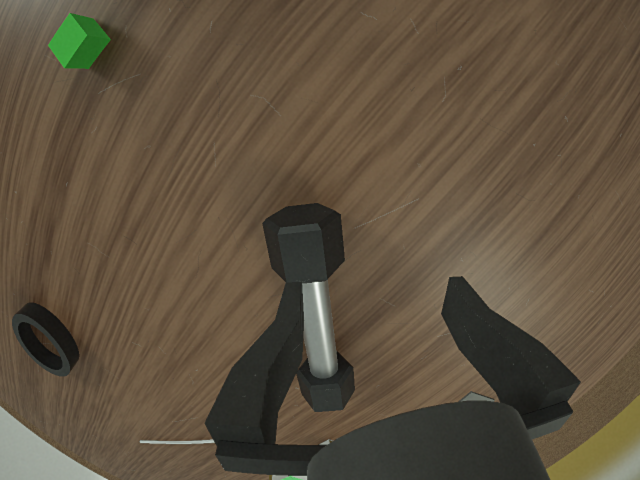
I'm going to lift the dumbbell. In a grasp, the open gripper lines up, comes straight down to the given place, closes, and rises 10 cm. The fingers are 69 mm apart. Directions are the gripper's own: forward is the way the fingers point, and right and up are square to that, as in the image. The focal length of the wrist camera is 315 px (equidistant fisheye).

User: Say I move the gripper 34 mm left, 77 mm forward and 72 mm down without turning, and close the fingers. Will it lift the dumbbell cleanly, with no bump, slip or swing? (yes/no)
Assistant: yes

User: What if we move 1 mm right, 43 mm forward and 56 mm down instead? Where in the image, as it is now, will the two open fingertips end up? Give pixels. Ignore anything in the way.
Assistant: (310, 331) and (410, 326)

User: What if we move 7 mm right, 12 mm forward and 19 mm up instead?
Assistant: (317, 253) and (456, 250)

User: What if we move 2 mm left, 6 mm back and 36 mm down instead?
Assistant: (302, 364) and (431, 356)

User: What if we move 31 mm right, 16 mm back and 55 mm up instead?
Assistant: (384, 196) and (541, 200)
